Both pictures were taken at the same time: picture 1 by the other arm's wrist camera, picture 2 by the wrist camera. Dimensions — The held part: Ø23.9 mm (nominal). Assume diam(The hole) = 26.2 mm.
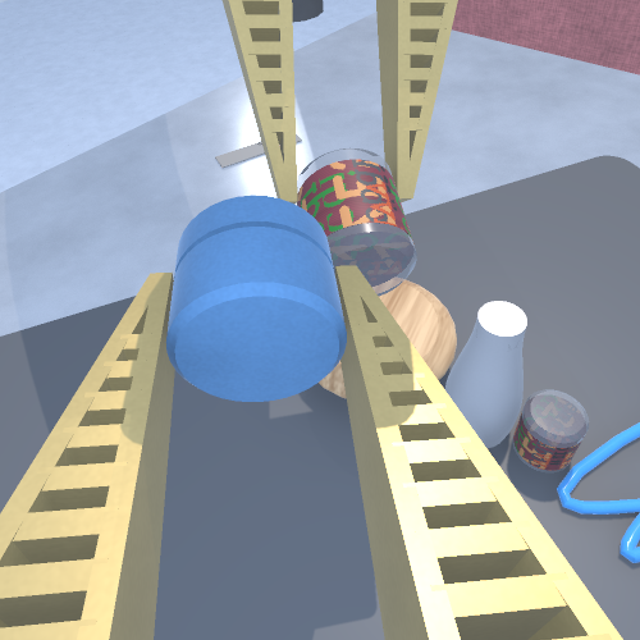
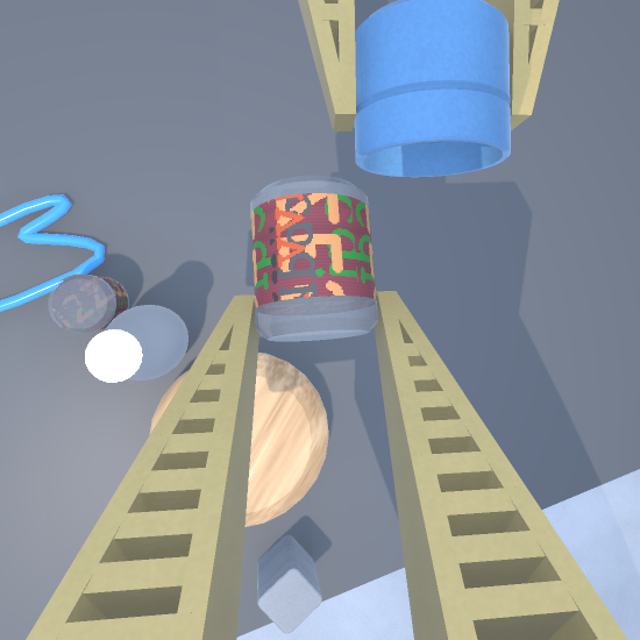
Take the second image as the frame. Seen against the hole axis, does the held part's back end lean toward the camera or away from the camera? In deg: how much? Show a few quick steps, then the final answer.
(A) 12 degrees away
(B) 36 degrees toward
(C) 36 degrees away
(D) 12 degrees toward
If it were straight, the held part would be seen about 80° from end-on
It's seen about 68° from end-on
Its back end leans 80 - 68 = 12° toward the camera, so its leading end points away from the camera
=> D

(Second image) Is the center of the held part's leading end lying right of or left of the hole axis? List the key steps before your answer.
Leading end at (309, 195), hole at (431, 161)
Gap along the axis ≈ 4.5 mm
Pushed straight in, it lands at (308, 173)
Its miss has a component of 122.7 px left
Scale that way ≈ 5.05 px/mm
Offset = 122.7 / 5.05 = 24.3 mm
=> left

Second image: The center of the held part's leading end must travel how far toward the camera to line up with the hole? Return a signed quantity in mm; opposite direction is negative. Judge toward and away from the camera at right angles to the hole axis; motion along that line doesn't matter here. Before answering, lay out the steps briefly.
The second image: leading end at (309, 195), hole at (431, 161)
The first image: leading end at (364, 275), hole at (254, 257)
Let g be the gap along the axis, d the offset away from the second image's camera, and s the offset to the right in the second image
s ≈ -24.3 mm
In the second image it looks 5.3 mm out along the axis: 0.97 g + 0.23 d + 0.03 s = 5.3
In the first image it looks -4.7 mm out along the axis: 0.65 g - 0.76 d + 0.09 s = -4.7
Solving: g = 4.5 mm, d = 7.2 mm
=> 7.2

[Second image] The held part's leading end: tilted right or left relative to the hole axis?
left
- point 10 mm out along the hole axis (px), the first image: (253, 226)
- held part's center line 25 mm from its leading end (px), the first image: (344, 192)
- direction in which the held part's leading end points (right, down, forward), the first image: [0.13, 0.81, -0.57]
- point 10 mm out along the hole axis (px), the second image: (432, 214)
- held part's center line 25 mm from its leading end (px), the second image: (317, 315)
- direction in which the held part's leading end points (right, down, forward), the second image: [-0.08, -0.98, 0.17]
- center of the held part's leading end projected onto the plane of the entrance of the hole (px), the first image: (368, 289)
